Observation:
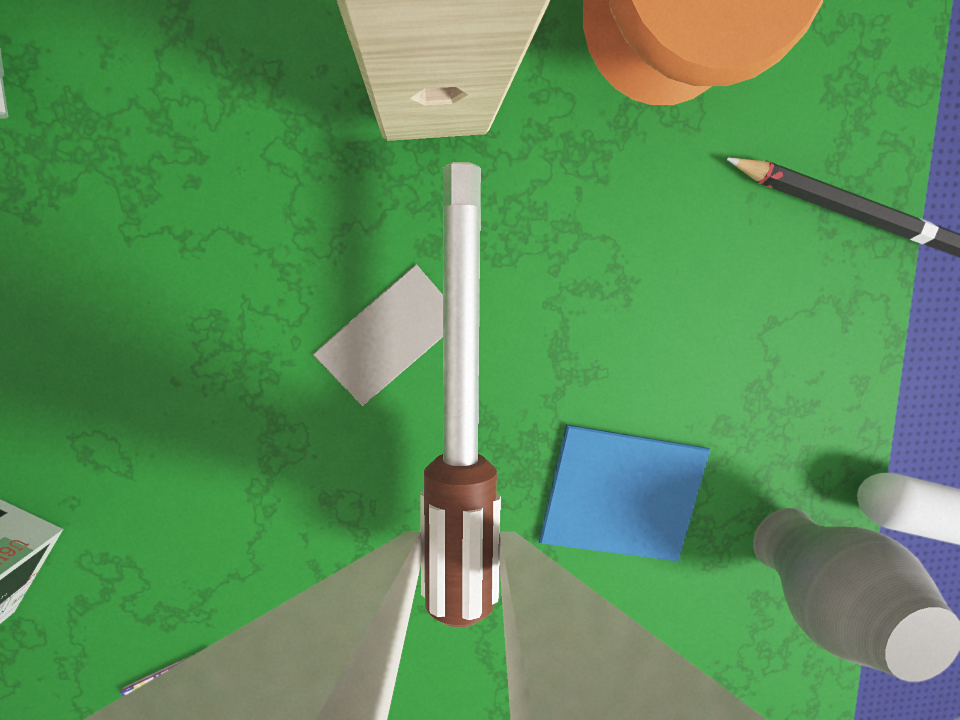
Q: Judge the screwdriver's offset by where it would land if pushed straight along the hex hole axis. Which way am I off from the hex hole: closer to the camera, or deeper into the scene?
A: Deeper into the scene.
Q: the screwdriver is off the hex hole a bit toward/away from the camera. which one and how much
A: away, 22.4 mm
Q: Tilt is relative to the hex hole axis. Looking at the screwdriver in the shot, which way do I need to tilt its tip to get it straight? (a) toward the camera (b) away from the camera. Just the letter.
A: a
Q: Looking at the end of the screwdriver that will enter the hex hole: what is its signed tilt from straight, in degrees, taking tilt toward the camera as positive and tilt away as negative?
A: -2°
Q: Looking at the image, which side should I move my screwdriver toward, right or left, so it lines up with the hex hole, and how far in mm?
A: Left, 3.5 mm
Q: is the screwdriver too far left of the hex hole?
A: no
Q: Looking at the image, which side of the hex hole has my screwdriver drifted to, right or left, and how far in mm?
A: Right, 3.5 mm
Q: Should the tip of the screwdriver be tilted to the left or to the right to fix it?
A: The tip should be tilted to the left.
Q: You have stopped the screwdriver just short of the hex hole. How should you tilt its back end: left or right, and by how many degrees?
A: Right, 6°
